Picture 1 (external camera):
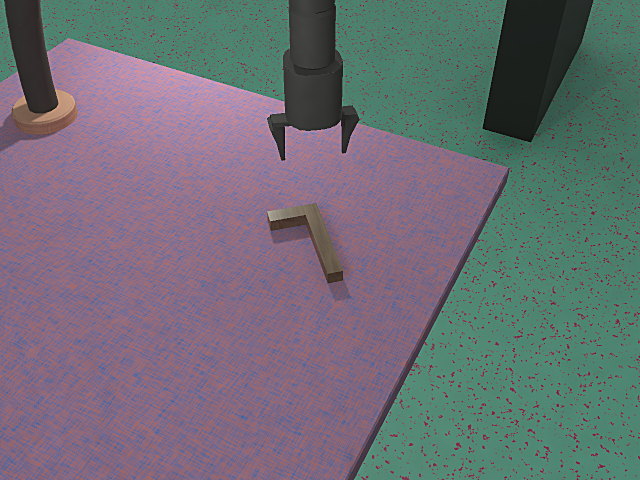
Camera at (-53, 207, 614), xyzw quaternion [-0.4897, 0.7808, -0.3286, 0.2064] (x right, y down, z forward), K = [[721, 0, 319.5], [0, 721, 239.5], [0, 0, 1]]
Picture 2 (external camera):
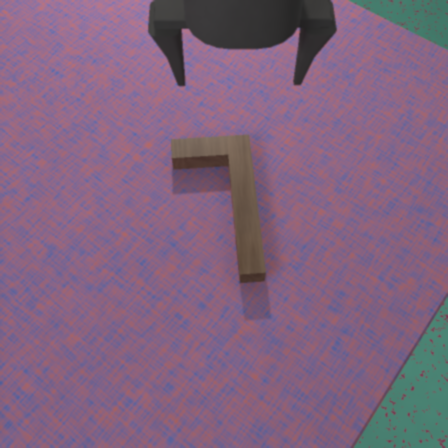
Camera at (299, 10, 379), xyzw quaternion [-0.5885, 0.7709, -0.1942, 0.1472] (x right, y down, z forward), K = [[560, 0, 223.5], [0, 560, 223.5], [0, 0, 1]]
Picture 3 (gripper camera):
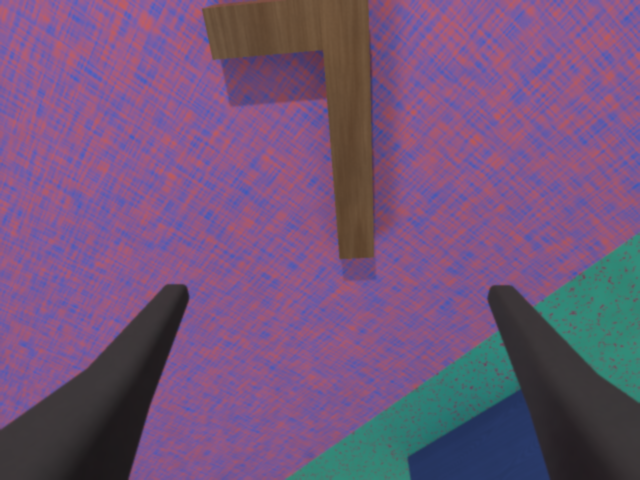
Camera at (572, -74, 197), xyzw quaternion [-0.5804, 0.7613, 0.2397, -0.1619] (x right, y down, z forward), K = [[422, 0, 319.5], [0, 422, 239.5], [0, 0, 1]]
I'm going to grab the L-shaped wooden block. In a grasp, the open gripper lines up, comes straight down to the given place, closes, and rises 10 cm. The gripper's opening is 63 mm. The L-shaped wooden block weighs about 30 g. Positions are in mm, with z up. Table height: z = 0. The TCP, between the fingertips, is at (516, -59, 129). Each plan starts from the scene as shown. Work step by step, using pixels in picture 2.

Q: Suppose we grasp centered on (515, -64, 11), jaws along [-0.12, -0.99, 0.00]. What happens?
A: Open fingertips: (200, 193) and (281, 183)
Their height above the table: 11 mm
Way in: clear.
The fingers overlap it by 6 mm from their tips.
Width at the pads: 17 mm
Once gripped, the pads press on it head-on.
Weight: about 30 g
Center of mass: (231, 190), 8 mm horizontally from the middle of where it's gripped
The pads can hold that.
Answer: It's held firmly, and lifts cleanly.

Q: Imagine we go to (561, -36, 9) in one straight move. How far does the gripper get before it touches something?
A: Path of the gripper's tip: (239, 83) to (191, 150)
Height above the table: 129 mm to 9 mm
After 122 mm, a finger hits the L-shaped wooden block at (236, 144).
Answer: About 122 mm
